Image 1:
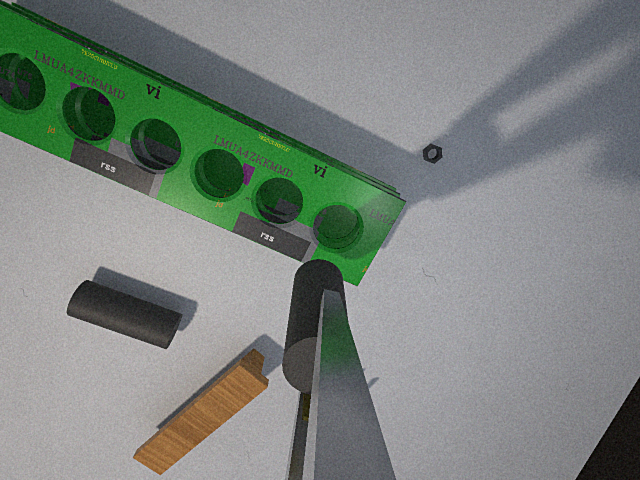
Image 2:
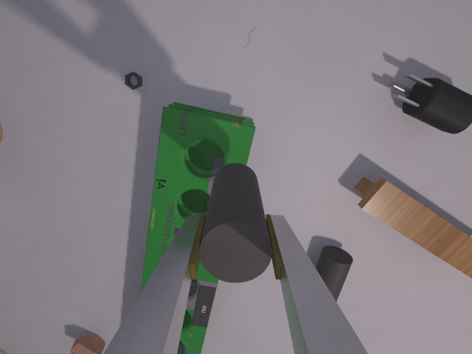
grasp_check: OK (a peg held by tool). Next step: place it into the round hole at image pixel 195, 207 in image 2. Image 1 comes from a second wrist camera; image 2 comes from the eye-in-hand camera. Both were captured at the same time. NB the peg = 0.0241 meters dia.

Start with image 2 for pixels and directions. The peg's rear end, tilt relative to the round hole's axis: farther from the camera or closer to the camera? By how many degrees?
0.0 degrees
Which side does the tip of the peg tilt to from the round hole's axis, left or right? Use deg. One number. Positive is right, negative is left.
0.0
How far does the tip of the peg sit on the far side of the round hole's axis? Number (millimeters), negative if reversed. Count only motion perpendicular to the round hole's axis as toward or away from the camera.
-32
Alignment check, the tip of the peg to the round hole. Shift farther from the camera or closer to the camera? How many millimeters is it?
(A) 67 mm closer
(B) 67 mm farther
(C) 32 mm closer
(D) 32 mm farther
D
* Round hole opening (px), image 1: (279, 202)
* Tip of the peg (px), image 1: (318, 281)
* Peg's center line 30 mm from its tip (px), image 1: (318, 314)
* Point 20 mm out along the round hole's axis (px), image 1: (274, 213)
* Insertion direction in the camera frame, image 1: [0.00, -0.36, 0.93]
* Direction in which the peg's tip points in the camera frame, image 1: [0.00, -0.36, 0.93]
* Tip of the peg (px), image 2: (235, 184)
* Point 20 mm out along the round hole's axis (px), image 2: (190, 222)
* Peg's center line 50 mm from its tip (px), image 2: (235, 233)
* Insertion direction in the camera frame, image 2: [0.00, -0.36, 0.93]
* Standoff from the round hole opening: 28 mm
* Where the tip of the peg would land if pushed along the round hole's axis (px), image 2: (235, 168)
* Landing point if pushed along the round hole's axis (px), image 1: (318, 258)
